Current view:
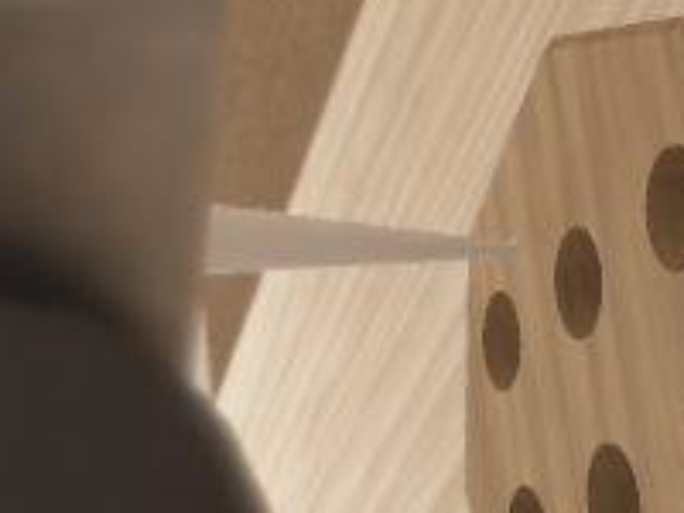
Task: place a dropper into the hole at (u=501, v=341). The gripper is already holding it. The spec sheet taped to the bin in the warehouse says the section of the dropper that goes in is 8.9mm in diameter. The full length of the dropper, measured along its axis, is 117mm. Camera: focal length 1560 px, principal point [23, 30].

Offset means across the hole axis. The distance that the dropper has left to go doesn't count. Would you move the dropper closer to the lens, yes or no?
No
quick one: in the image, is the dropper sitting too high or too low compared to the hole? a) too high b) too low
a
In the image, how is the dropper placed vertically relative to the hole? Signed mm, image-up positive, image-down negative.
+10.8 mm
